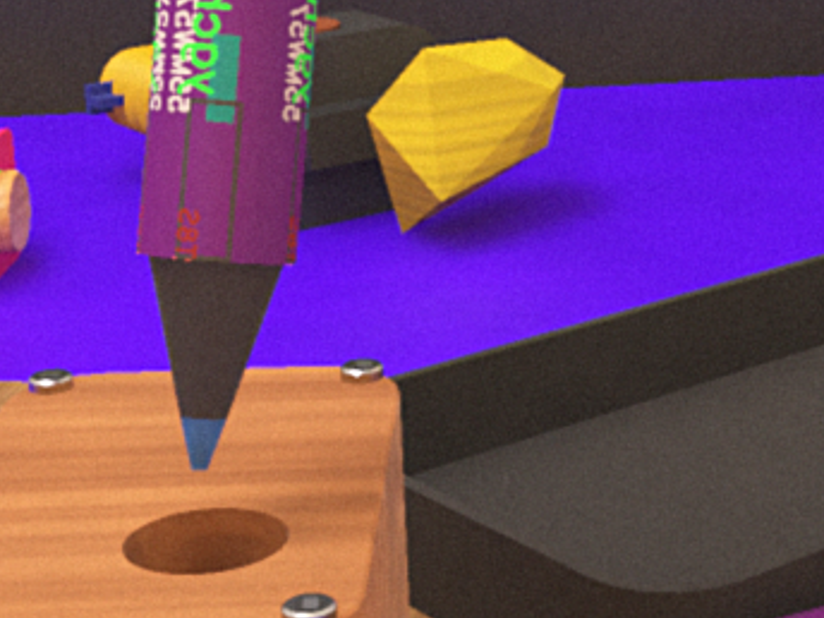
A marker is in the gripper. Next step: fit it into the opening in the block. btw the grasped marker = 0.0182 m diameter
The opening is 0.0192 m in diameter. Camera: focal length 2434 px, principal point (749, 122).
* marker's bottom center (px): (199, 470)
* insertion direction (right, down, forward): [0.01, 0.97, 0.24]
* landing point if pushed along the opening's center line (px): (204, 543)
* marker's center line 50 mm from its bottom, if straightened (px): (171, 47)
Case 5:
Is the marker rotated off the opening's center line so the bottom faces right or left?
left
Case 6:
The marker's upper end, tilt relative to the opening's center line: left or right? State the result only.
right
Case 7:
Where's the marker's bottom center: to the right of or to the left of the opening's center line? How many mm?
left, 0.3 mm
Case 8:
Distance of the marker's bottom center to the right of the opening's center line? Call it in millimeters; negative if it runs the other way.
-0.3
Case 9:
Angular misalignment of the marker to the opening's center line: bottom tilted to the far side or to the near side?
near side
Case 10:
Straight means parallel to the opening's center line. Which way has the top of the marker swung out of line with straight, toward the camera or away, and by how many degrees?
Away from the camera, 14.3°
